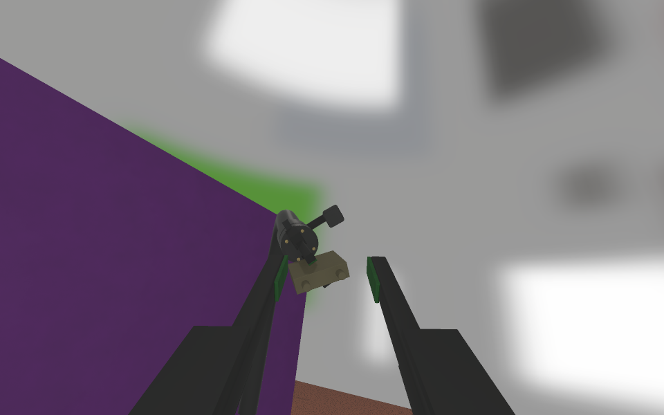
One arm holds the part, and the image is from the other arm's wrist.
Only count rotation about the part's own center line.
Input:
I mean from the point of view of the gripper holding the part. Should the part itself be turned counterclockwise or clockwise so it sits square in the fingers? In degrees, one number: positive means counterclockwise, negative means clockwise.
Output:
-18
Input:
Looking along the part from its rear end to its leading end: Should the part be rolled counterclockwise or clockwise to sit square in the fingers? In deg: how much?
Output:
clockwise, 18 degrees
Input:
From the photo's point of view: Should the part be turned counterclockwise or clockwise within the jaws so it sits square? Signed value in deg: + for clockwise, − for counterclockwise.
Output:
-18
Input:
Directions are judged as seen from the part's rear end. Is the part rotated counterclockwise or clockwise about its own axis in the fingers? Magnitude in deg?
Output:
counterclockwise, 18 degrees
